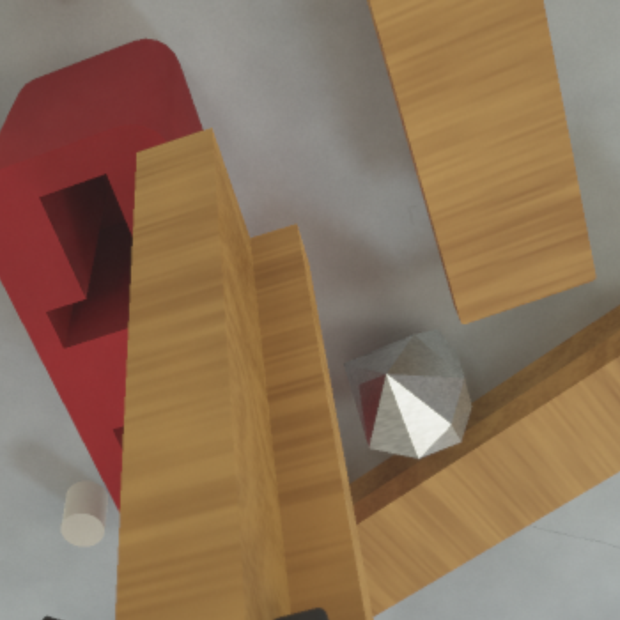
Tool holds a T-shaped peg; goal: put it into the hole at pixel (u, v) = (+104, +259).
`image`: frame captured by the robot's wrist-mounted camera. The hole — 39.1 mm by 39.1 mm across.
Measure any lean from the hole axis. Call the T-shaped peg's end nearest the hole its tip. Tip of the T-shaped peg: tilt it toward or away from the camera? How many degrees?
Away, 7°
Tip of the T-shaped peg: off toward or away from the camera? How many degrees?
Toward, 7°
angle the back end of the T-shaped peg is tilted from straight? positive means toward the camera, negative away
-7°
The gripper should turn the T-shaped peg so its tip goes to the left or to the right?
So the tip goes to the right.
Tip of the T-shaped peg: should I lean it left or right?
Right.
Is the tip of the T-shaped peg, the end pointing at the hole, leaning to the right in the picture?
No
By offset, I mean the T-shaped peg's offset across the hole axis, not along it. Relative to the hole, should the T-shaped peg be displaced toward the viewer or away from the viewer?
Away from the viewer
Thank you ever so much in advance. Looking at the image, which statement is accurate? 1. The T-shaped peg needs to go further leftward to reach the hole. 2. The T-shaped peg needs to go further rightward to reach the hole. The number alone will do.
1
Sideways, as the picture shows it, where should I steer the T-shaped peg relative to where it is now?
Further left
